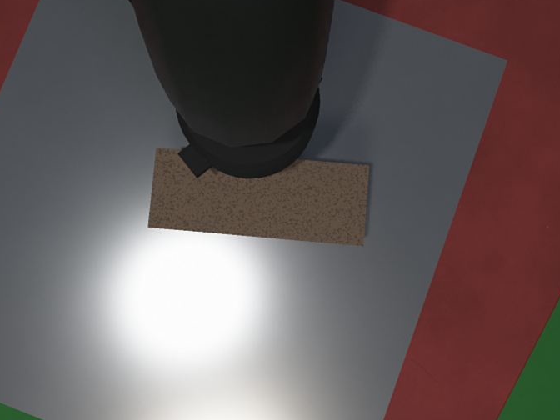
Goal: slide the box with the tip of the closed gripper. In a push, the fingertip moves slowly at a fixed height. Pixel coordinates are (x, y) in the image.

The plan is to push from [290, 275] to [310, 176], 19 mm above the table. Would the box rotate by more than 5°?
Yes.
